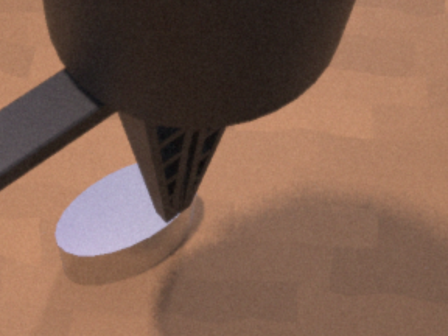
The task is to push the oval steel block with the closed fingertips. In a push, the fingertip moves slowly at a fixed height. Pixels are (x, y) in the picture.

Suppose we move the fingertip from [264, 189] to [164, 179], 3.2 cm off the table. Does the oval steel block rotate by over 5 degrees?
Yes

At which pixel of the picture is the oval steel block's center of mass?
[128, 223]

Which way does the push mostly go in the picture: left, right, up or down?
left
